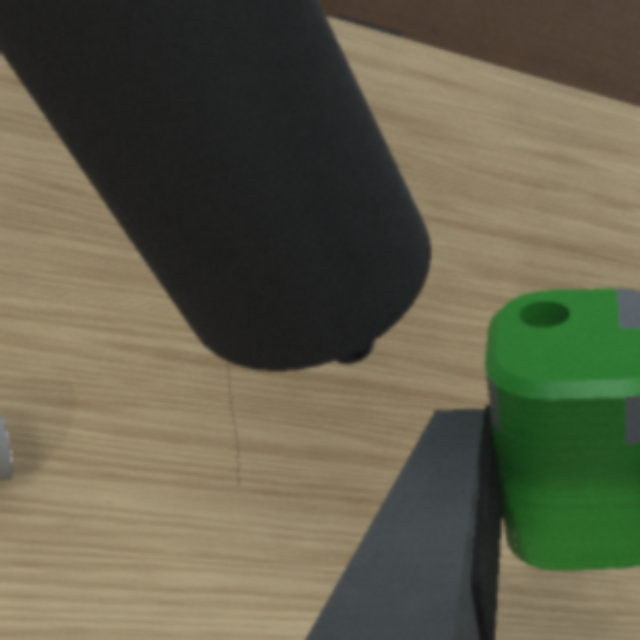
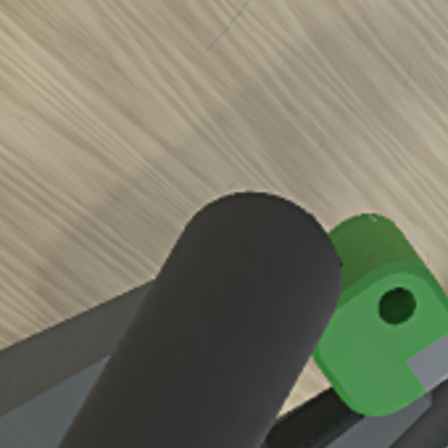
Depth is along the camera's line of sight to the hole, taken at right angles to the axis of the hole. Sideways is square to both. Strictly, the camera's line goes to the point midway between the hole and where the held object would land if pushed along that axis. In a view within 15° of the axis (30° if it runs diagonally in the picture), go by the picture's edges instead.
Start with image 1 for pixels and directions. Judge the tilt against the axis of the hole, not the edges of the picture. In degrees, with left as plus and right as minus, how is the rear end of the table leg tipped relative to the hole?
+10.2°
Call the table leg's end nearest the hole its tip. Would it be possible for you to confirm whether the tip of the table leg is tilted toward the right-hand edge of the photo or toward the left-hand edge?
It is tilted toward the right-hand edge.
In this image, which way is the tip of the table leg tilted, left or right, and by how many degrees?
Right, 10.2 degrees
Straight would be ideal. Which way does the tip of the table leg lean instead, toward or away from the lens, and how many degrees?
Away from the lens, 17.4°
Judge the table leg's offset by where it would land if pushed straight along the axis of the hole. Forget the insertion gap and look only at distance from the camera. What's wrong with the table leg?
Too close to the camera.
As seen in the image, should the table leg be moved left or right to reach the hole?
Right
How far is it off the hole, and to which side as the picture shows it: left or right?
25.3 mm to the left
